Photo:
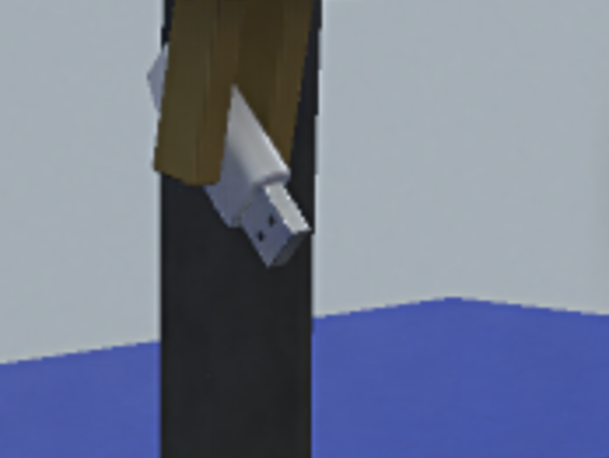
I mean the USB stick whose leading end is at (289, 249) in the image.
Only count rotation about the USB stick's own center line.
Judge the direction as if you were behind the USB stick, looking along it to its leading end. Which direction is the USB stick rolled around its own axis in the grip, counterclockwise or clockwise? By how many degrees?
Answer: Clockwise, 10°
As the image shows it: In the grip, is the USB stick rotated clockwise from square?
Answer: No
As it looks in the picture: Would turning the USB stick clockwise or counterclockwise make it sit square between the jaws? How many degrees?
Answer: Clockwise, 10°
